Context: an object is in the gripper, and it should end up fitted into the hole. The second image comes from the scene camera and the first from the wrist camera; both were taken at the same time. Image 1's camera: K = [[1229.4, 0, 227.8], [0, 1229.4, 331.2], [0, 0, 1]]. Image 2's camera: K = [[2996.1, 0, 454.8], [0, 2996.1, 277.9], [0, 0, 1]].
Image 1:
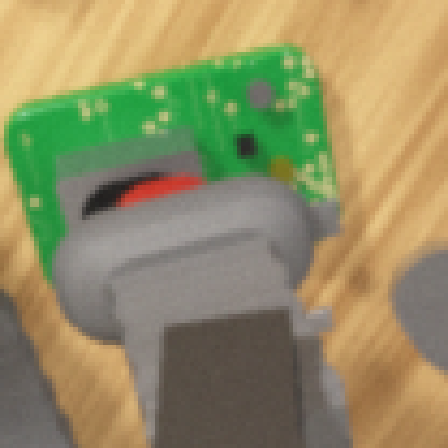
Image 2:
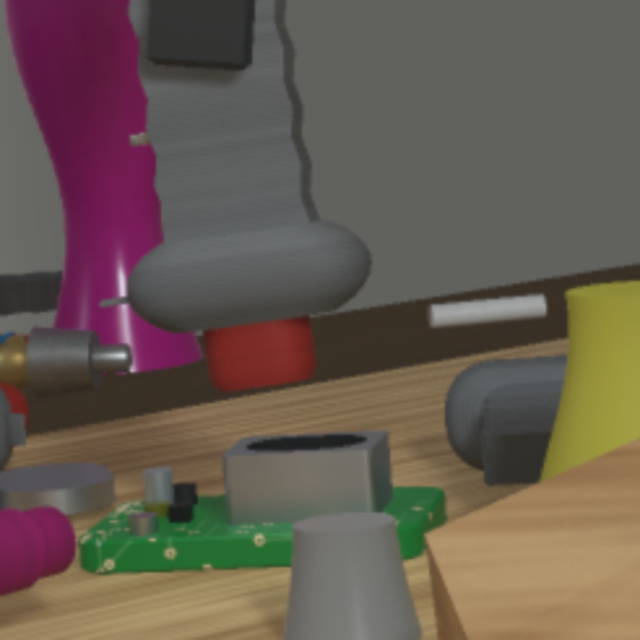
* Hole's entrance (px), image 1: (139, 216)
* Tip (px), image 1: (165, 209)
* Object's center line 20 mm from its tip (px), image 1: (187, 267)
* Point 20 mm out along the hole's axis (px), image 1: (145, 268)
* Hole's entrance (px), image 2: (306, 442)
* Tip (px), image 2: (265, 383)
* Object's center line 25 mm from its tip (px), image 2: (242, 232)
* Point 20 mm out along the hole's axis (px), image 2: (297, 323)
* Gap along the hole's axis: 10.9 mm
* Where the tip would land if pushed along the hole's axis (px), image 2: (270, 449)
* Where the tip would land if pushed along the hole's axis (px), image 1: (161, 183)
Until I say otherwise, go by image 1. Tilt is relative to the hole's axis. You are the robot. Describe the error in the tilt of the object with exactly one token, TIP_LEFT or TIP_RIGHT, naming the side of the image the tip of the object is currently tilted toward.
TIP_LEFT
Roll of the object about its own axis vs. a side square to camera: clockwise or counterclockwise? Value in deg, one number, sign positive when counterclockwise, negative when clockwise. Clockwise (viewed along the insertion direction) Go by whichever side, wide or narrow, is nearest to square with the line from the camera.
-6
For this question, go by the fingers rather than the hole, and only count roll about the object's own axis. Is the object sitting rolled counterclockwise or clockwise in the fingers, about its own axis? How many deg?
0 degrees
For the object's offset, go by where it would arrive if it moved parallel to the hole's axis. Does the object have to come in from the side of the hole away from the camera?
No
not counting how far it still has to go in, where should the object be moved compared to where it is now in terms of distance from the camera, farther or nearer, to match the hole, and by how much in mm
farther, 5.5 mm
